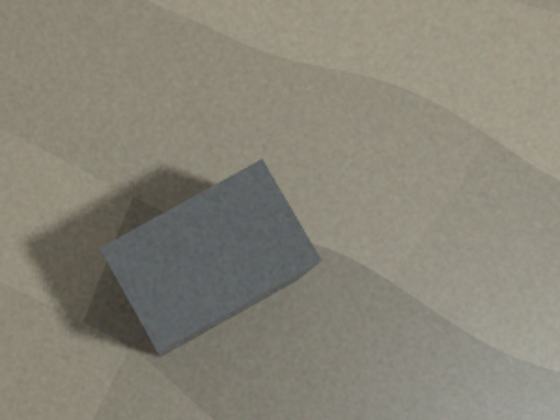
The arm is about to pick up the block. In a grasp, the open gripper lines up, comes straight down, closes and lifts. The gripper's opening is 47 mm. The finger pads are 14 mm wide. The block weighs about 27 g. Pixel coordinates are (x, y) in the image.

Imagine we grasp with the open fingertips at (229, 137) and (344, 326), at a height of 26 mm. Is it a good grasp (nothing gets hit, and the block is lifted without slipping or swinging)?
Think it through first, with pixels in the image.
Way in: clear.
The fingers overlap it by 8 mm from their tips.
Width at the pads: 23 mm
Once gripped, the pads press on it head-on.
Weight: about 27 g
Center of mass: (207, 265), 16 mm horizontally from the middle of where it's gripped
The pads can hold that.
Answer: Yes
